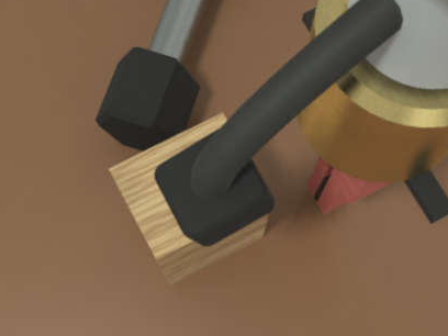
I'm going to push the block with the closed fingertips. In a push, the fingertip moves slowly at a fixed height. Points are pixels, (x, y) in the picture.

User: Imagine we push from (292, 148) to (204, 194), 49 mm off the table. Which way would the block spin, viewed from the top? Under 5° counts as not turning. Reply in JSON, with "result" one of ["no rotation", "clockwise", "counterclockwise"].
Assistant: {"result": "no rotation"}
